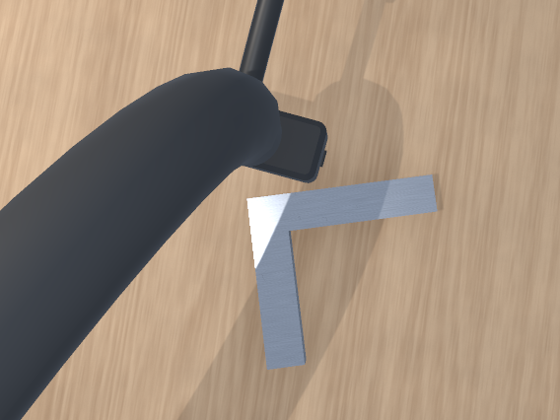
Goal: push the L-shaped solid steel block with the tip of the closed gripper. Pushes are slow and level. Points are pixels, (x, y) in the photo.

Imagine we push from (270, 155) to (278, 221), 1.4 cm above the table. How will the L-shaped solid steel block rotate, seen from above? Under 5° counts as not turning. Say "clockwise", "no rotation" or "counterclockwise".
counterclockwise
